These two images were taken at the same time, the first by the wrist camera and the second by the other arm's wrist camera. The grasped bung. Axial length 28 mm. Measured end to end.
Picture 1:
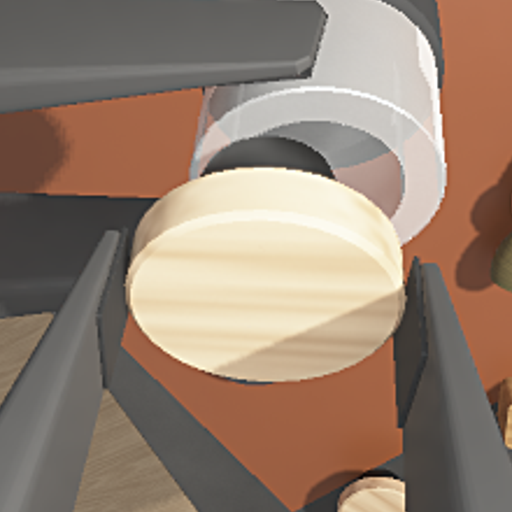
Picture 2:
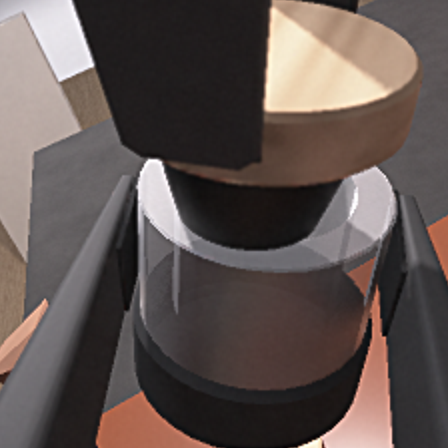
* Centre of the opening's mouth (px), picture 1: (312, 189)
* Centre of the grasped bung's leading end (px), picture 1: (267, 185)
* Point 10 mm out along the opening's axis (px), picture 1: (310, 231)
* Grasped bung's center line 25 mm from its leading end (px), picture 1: (261, 297)
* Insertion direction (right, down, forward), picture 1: [0.17, -0.77, 0.61]
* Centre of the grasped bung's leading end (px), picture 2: (247, 207)
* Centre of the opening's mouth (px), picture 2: (265, 185)
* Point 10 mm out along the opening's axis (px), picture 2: (271, 135)
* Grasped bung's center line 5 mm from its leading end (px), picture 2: (250, 181)
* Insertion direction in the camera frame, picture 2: [0.00, 0.78, 0.63]
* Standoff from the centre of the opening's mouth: 0.6 mm
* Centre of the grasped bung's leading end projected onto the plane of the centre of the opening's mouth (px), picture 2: (247, 210)
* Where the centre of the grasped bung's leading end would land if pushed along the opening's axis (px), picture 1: (267, 183)

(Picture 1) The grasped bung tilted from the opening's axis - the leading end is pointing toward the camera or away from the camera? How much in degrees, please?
Away, 0.3°

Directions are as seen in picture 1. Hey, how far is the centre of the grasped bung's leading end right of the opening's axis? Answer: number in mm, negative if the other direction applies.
-8.0

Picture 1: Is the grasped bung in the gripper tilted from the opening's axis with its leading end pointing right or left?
Left
